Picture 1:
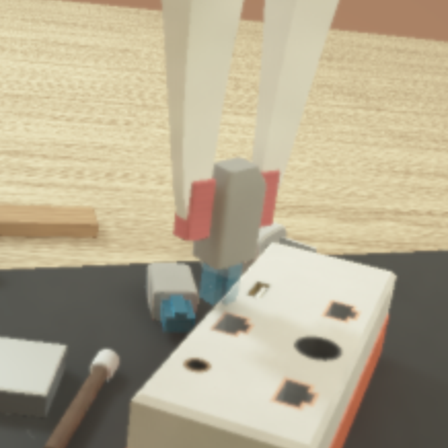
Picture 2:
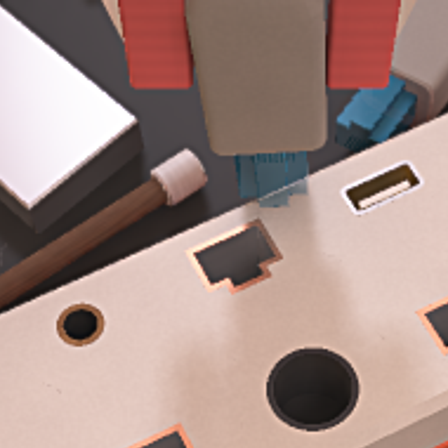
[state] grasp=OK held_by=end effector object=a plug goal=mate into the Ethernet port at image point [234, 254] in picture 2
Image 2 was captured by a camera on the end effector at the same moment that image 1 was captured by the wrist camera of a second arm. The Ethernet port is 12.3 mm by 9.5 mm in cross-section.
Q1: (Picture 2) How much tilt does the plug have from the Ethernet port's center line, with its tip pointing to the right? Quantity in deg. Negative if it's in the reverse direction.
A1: 2

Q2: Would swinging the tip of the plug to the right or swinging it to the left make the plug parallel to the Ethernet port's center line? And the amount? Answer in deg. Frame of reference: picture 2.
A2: 2° left

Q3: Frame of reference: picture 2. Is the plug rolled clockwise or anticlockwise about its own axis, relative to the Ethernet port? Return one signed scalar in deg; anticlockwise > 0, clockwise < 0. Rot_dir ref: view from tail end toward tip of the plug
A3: -27

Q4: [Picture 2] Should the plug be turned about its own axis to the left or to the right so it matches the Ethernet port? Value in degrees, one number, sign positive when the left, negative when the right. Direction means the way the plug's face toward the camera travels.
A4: -27

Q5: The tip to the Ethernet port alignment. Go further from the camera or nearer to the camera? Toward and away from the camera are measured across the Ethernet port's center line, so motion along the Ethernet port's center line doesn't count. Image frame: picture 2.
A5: Nearer

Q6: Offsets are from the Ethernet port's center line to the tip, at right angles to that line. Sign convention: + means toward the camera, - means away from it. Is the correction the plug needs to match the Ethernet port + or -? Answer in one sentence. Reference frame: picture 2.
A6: The correction is +.

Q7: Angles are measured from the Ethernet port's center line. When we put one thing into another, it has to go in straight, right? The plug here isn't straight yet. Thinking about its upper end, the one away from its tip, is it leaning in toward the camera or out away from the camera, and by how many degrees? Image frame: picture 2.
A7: In toward the camera, 2 degrees.

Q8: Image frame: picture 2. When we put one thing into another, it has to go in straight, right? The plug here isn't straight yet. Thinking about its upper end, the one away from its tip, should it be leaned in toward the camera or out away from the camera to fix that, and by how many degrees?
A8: Out away from the camera, 2 degrees.

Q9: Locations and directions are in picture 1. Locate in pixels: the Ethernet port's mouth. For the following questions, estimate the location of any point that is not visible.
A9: (230, 324)

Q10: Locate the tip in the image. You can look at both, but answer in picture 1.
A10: (218, 296)

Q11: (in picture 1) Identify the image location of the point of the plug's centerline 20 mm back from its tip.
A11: (225, 242)

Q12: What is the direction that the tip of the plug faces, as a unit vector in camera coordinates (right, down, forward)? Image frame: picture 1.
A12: [-0.13, 0.89, 0.44]

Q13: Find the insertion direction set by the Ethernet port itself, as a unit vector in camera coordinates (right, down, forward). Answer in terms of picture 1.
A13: [-0.13, 0.91, 0.39]

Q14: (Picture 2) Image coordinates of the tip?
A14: (273, 180)

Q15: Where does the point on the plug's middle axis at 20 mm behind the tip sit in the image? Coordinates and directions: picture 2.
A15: (265, 96)

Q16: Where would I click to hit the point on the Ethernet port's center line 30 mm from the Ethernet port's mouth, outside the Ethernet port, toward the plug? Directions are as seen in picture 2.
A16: (220, 126)

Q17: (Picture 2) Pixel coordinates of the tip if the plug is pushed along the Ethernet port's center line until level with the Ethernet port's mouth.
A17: (274, 187)

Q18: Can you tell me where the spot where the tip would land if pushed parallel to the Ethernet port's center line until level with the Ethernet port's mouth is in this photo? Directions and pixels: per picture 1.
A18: (218, 301)
